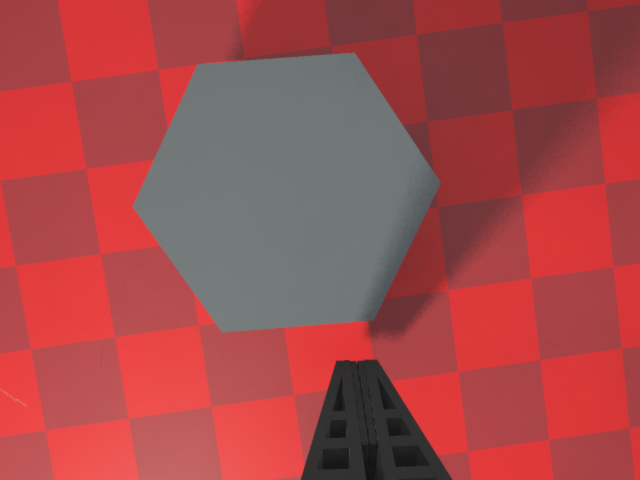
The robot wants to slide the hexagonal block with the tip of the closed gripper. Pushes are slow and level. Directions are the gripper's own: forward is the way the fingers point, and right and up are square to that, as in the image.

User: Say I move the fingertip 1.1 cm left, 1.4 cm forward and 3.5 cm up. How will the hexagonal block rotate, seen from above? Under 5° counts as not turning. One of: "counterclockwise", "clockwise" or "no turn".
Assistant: no turn

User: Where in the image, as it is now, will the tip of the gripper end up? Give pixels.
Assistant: (309, 246)
